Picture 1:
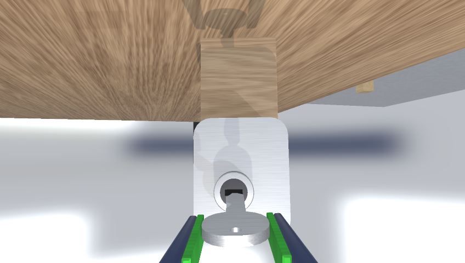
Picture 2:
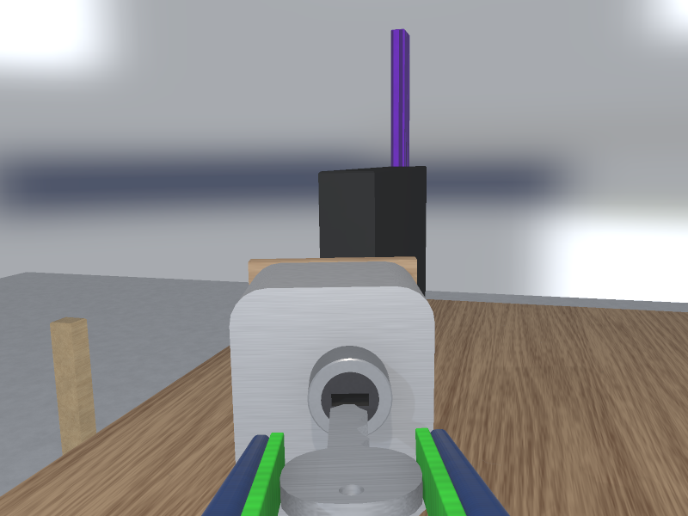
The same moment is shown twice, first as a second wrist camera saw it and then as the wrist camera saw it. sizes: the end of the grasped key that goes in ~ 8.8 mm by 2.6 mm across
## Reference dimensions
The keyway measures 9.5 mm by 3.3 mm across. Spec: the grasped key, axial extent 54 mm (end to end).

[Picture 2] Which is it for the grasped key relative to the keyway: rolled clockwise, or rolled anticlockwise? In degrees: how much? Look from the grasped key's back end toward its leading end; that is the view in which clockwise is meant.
anticlockwise, 1.0°

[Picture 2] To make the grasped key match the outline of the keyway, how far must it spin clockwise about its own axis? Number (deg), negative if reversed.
1.0

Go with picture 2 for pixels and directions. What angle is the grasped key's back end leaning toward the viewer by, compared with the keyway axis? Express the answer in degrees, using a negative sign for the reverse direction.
7.2

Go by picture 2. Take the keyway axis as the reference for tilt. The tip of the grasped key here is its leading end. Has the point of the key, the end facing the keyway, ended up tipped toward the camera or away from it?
Away from it

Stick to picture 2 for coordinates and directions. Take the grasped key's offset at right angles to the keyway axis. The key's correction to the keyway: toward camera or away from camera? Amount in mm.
Away from camera, 0.7 mm.
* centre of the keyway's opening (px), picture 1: [233, 192]
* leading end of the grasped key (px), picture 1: [234, 195]
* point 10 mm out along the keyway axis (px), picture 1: [233, 195]
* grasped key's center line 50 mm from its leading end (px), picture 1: [235, 236]
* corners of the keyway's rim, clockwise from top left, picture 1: [224, 189], [242, 189], [242, 195], [224, 195]
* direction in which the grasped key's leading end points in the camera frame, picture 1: [0.00, -0.04, 1.00]
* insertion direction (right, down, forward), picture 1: [0.01, 0.09, 1.00]
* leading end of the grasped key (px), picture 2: [348, 409]
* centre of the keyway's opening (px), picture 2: [350, 399]
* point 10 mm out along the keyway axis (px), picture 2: [350, 416]
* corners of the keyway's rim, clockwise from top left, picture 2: [331, 393], [368, 393], [368, 405], [331, 406]
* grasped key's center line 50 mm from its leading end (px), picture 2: [351, 503]
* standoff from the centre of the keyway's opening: 7.5 mm
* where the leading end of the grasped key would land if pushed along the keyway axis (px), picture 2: [348, 397]
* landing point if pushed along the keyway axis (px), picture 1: [234, 193]
